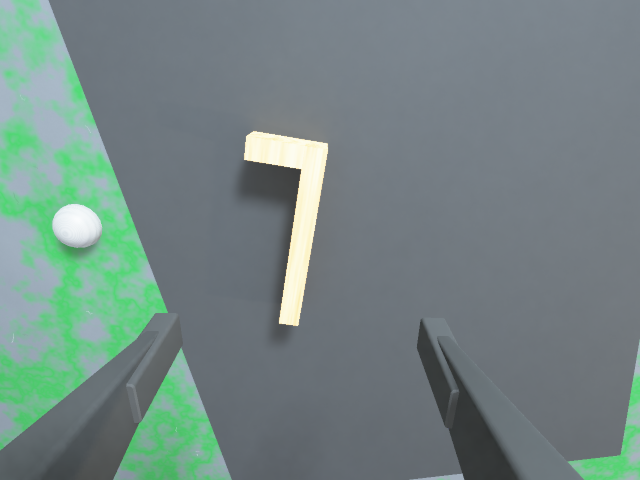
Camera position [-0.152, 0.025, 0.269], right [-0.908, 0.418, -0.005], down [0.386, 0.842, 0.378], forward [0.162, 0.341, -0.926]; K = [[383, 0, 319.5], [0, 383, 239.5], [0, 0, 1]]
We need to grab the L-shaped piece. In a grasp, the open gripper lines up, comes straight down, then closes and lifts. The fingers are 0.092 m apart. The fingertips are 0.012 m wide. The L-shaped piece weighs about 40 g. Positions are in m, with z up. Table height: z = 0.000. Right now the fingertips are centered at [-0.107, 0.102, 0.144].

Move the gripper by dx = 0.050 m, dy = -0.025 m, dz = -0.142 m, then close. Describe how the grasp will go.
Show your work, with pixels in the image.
Open fingertips: [170, 211] and [296, 214]
Their height above the table: 0.003 m
Way in: a finger hits the L-shaped piece at [307, 235].
Answer: A finger hits the L-shaped piece on the way in.
